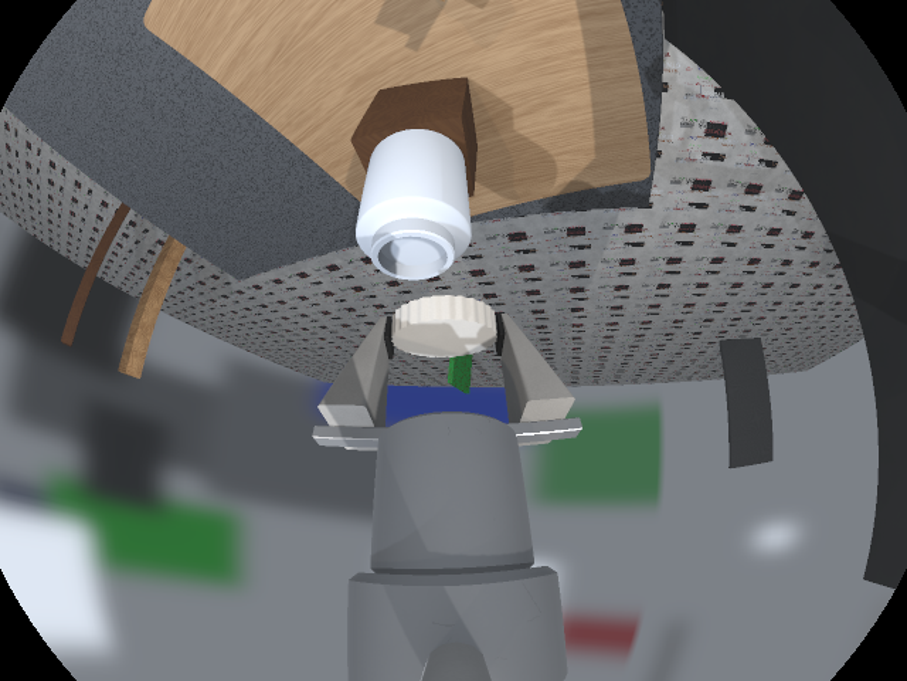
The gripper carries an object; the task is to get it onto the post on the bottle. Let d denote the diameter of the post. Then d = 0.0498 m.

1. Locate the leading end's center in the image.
(444, 320)
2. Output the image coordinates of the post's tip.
(412, 258)
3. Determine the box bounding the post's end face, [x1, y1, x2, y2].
[371, 232, 453, 279]
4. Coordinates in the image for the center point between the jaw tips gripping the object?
(444, 325)
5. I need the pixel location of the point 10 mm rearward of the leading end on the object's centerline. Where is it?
(444, 337)
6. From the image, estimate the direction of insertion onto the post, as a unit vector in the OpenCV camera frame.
[-0.04, -0.93, 0.36]
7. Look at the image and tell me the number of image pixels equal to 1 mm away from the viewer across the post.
1.0
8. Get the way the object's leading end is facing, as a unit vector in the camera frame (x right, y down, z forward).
[-0.04, -0.93, 0.36]
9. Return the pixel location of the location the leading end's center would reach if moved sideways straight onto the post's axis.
(411, 319)
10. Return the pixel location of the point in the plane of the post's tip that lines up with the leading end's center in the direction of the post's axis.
(442, 259)
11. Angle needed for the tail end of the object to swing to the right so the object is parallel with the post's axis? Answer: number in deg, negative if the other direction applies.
0
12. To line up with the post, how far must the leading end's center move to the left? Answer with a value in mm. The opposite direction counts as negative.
17.5
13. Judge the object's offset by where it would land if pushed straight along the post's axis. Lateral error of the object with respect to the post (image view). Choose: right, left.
Right
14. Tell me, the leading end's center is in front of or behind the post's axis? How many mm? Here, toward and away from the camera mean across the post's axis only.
1.2 mm behind
